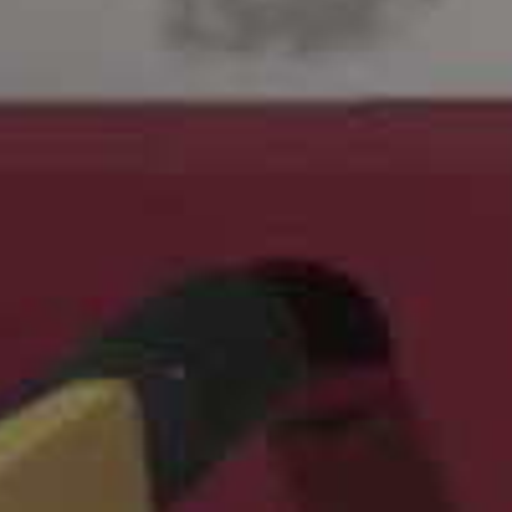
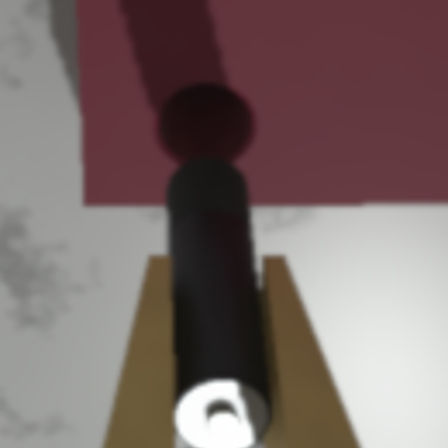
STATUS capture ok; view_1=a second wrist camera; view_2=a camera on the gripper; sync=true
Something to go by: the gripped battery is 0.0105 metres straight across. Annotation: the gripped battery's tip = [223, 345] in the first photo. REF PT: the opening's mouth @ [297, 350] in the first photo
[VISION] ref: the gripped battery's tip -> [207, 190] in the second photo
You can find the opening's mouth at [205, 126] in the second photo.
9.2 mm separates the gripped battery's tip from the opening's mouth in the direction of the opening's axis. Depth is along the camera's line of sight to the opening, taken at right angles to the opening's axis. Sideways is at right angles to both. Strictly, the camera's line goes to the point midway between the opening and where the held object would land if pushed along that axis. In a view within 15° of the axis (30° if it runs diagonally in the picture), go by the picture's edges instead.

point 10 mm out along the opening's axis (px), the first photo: [224, 409]
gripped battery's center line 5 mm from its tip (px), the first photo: [183, 377]
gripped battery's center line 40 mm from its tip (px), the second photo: [220, 392]
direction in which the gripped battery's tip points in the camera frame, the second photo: [0.00, -0.62, 0.79]
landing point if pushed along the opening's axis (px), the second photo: [204, 152]
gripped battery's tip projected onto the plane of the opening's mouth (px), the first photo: [290, 295]

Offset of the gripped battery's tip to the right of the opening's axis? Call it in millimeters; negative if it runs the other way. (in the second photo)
0

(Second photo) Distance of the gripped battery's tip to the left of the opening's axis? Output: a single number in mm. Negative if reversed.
0
